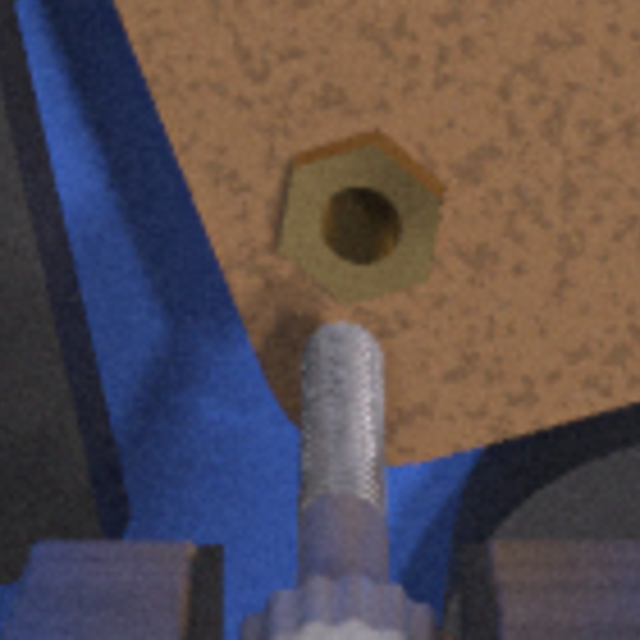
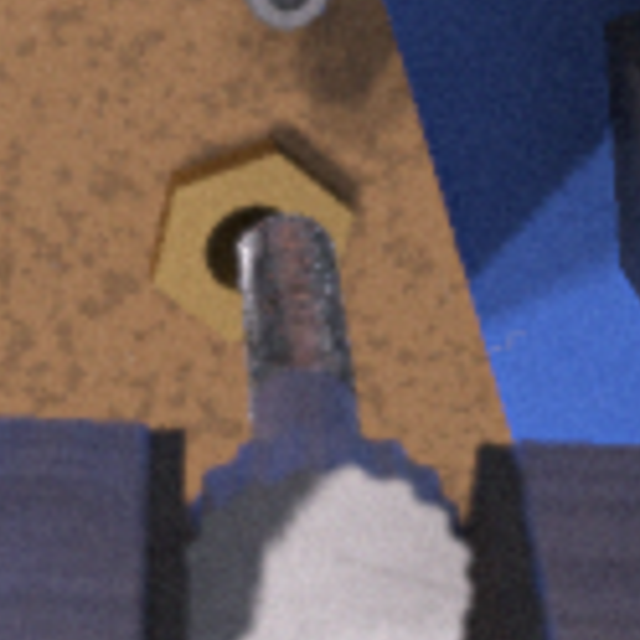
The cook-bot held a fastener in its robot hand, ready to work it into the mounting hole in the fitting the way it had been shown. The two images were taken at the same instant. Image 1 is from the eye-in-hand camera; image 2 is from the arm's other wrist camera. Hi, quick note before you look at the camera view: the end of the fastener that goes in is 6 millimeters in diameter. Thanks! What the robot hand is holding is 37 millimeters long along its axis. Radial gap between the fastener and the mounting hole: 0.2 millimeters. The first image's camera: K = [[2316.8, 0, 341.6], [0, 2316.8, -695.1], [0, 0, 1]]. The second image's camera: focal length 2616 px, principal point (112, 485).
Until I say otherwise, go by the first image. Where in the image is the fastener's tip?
(342, 357)
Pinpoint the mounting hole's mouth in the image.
(360, 225)
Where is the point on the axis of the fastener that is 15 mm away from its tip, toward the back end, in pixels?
(342, 487)
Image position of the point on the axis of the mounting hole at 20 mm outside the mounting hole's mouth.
(325, 373)
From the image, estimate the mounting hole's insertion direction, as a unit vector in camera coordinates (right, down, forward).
[0.13, -0.12, 0.99]
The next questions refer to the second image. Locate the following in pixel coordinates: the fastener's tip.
(288, 255)
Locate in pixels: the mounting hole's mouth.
(253, 249)
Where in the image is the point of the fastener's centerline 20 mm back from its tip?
(304, 418)
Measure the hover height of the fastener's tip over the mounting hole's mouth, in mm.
10.3
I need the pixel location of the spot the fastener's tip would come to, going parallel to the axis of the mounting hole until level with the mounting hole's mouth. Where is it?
(260, 183)
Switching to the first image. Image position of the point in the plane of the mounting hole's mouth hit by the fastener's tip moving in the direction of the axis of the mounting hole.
(359, 282)
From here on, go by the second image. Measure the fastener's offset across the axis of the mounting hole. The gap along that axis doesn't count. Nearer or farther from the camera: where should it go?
farther
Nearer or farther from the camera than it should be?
nearer
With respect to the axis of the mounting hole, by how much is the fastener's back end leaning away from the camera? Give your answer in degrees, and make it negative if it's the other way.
-3.2
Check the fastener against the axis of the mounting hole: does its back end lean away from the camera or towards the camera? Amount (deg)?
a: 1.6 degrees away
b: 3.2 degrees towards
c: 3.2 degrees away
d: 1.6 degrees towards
b
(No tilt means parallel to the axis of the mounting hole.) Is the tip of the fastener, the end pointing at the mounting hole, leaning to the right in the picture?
Yes
